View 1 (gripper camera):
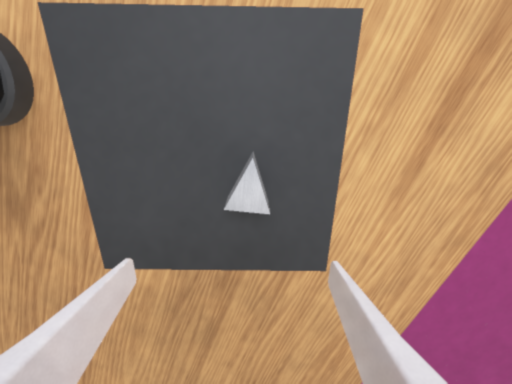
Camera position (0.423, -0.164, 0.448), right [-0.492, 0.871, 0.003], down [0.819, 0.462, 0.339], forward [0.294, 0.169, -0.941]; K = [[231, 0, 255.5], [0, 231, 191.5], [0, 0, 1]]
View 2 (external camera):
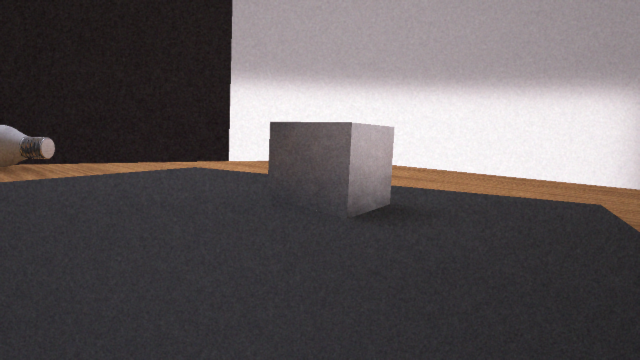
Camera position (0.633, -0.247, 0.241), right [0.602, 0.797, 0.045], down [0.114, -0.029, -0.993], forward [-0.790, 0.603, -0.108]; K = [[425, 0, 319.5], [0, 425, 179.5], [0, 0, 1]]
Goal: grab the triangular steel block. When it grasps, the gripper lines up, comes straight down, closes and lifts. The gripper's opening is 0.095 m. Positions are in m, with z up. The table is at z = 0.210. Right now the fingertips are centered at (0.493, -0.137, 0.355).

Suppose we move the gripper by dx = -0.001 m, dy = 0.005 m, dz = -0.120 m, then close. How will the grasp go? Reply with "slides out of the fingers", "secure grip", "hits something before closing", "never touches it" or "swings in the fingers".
secure grip
